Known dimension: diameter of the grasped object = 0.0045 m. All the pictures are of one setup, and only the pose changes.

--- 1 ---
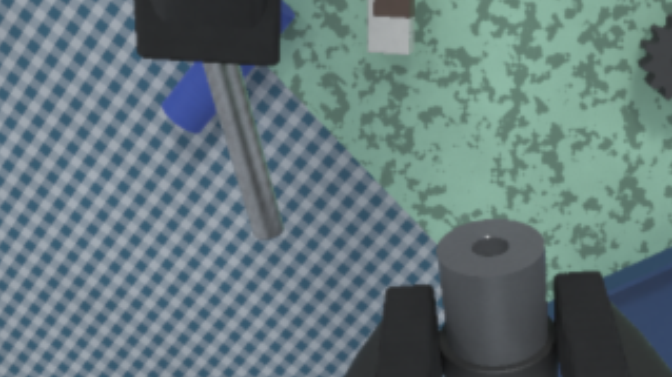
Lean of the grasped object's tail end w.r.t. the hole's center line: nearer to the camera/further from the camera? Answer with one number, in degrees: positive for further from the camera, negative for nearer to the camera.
+2
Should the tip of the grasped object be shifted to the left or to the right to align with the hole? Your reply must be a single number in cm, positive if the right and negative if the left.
+3.27
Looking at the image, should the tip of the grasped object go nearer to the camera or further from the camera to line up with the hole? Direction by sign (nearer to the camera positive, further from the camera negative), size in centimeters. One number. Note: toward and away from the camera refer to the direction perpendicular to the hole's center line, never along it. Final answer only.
-0.24
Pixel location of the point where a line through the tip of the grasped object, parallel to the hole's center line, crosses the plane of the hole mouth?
[283, 288]

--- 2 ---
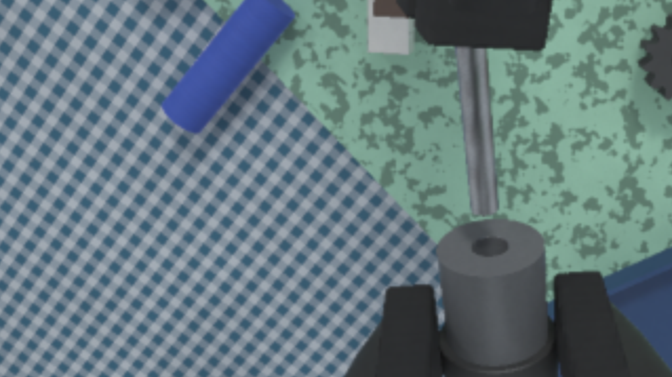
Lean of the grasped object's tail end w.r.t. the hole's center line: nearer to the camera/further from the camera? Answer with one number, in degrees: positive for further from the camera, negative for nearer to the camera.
0
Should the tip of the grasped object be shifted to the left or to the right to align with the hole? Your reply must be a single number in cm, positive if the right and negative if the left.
+0.04
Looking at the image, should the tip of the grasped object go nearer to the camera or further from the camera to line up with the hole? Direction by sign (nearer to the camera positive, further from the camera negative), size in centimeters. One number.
-0.04
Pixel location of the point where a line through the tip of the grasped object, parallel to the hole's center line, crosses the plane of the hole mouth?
[488, 247]

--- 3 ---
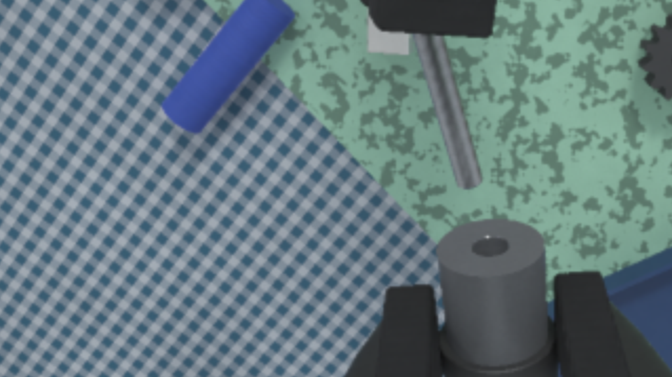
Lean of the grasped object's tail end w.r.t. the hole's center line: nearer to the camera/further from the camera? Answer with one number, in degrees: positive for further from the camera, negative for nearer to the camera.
-3
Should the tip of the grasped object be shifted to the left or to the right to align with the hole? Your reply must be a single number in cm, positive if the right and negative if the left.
+0.23
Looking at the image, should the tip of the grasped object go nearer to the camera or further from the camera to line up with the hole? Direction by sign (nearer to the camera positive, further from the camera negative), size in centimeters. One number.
+0.81
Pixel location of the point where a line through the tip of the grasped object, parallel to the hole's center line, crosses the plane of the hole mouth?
[474, 222]

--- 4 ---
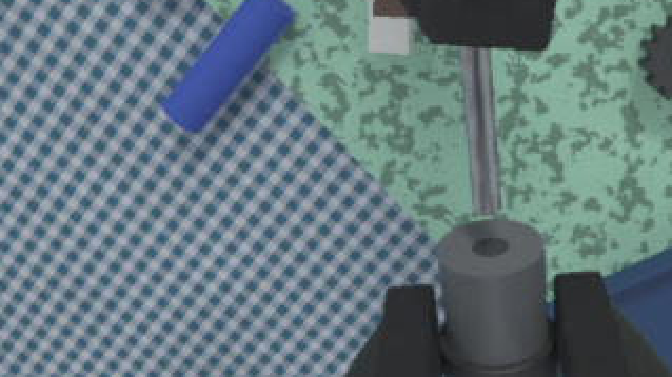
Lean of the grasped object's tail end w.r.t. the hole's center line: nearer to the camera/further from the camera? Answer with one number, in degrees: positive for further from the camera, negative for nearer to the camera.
0
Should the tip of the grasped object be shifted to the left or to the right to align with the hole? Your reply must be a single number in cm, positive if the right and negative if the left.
0.00
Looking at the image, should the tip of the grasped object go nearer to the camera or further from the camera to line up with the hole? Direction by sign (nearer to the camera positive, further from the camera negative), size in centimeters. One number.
0.00
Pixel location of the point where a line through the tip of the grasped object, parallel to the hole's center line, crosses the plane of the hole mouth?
[490, 246]

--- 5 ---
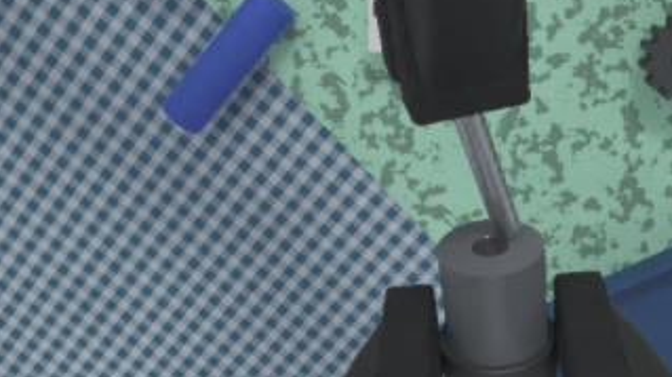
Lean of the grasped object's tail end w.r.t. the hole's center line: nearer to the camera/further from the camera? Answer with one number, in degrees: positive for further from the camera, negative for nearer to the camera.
-10
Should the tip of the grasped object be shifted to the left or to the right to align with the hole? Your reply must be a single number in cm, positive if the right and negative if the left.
-0.31
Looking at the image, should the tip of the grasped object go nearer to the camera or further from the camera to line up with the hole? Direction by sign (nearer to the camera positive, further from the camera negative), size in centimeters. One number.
+0.27
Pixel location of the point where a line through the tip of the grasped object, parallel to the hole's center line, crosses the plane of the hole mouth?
[509, 235]

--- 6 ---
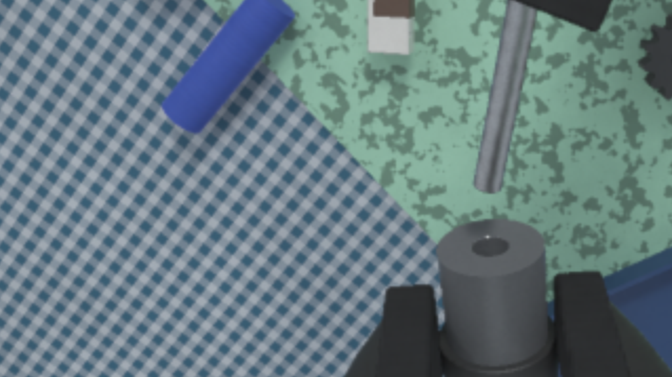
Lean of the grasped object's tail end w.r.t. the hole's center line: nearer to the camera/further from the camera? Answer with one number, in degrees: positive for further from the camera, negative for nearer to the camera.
+5
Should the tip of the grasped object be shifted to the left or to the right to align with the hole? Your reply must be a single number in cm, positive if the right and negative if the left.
-0.02
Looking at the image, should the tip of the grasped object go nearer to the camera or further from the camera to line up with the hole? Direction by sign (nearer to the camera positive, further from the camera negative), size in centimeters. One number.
-0.02
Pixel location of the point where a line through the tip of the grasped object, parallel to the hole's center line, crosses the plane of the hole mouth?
[491, 246]

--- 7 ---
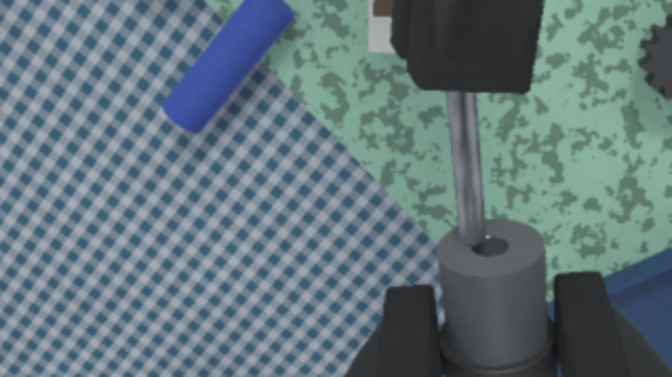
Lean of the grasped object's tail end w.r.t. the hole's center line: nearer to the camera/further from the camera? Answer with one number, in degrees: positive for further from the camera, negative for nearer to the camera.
+1
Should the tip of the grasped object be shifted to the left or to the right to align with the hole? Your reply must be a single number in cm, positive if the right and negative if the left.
+0.27
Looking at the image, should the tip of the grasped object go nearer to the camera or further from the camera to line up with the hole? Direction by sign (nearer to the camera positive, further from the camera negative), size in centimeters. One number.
+0.20
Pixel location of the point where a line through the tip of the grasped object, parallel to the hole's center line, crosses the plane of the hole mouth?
[473, 241]

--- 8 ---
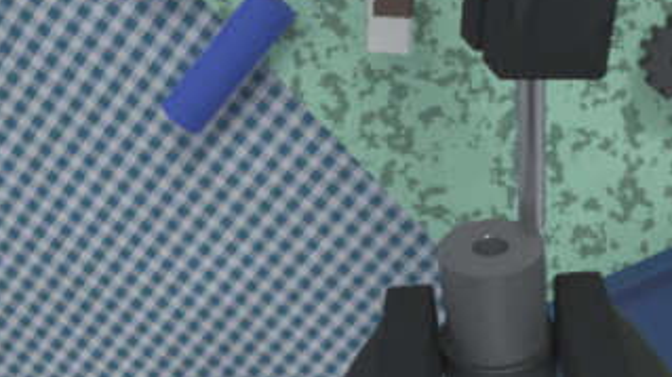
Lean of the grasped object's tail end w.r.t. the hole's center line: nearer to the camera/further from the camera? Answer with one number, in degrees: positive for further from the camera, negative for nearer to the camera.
0
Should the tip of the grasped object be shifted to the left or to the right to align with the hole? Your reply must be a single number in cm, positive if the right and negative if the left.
-0.69
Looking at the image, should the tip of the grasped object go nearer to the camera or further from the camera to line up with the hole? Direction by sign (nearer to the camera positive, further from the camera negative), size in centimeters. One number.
+0.48
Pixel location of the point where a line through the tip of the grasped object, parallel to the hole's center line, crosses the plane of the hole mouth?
[531, 228]
